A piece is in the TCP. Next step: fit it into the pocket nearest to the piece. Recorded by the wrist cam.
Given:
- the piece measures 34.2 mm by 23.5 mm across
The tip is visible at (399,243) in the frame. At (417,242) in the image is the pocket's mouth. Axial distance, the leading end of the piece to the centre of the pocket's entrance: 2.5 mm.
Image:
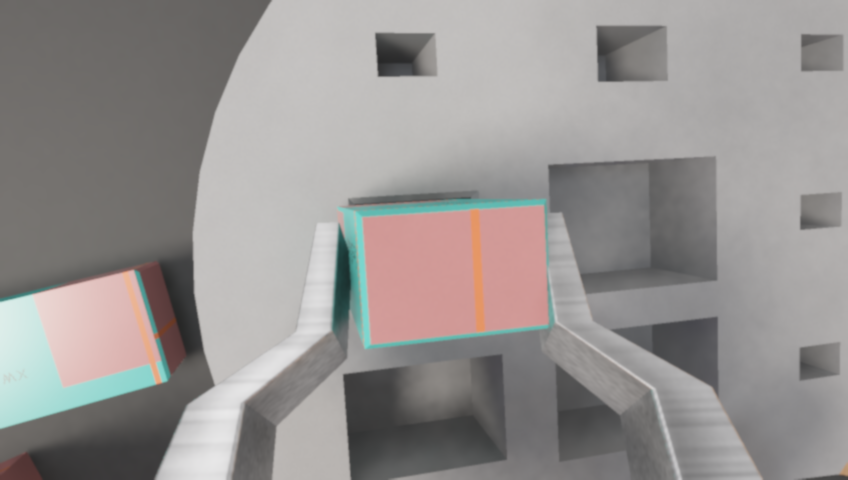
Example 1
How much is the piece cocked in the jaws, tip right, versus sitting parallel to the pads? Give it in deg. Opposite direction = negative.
-13

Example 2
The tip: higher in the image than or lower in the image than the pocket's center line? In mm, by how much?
0 mm

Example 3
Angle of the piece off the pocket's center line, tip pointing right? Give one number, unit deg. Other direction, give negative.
0
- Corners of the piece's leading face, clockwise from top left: (340,209), (452,202), (456,275), (346,286)
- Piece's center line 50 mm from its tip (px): (441,264)
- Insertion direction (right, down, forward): [-0.21, -0.08, 0.97]
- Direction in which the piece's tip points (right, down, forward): [-0.21, -0.07, 0.98]
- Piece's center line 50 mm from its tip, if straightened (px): (442,264)
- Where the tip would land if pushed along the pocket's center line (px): (398,242)
